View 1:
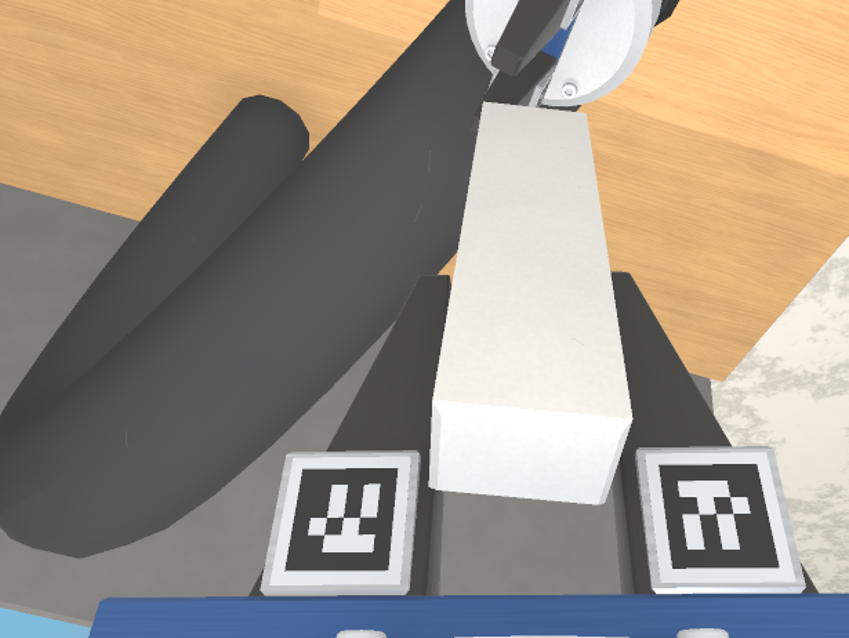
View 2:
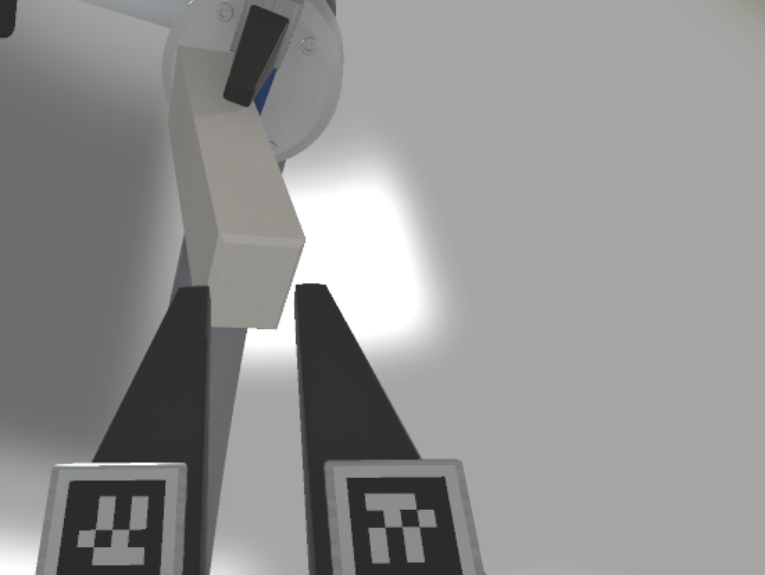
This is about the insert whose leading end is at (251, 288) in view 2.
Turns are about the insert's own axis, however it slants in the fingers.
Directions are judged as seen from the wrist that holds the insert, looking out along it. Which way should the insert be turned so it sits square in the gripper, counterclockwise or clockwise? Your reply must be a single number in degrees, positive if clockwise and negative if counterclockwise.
-8

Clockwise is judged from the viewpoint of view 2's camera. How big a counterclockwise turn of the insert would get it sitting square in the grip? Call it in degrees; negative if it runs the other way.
-8

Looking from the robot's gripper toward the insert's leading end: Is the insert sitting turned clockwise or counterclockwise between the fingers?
Clockwise
